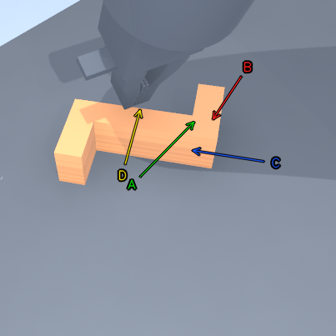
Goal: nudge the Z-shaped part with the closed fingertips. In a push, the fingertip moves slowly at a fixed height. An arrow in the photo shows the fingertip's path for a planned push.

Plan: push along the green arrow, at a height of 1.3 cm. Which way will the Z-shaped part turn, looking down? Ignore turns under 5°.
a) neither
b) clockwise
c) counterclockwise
c
